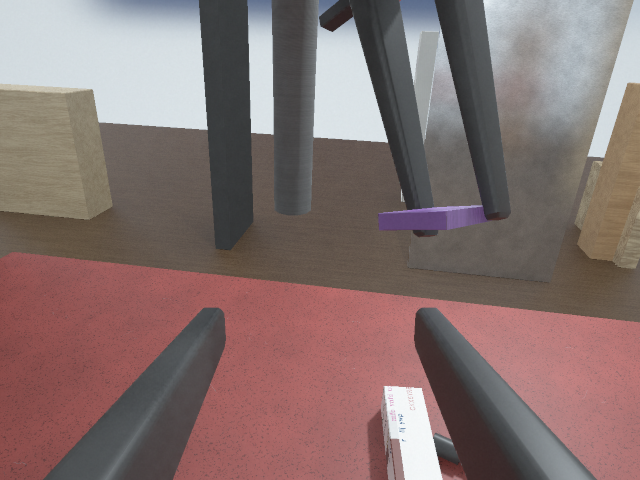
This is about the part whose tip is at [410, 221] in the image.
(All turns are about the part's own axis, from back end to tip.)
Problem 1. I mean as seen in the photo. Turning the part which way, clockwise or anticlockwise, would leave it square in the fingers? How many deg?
13 degrees anticlockwise
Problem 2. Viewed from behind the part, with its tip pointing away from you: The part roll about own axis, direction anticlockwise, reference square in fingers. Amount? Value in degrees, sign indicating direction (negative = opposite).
+13
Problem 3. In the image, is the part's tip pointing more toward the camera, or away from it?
Toward
